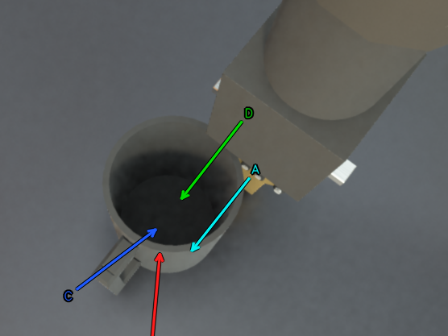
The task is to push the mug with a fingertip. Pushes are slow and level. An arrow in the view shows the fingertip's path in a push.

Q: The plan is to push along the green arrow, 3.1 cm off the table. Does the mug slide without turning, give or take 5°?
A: Yes.
